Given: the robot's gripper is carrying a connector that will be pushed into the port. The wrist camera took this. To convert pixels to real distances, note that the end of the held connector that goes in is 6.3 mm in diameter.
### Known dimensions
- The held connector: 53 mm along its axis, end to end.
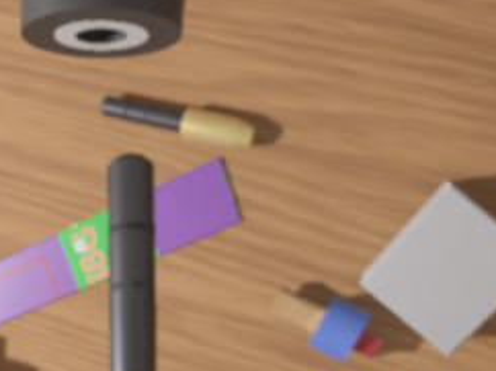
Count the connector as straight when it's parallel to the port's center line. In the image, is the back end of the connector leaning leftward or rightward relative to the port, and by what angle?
Rightward, 2°

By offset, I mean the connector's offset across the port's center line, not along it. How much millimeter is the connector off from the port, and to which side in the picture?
4.1 mm to the right

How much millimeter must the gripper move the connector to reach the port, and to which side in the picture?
4.1 mm to the left

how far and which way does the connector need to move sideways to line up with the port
4.1 mm left

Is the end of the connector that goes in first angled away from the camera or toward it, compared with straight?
away

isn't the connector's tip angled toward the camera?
no

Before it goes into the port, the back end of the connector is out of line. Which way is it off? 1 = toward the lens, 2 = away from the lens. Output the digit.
1
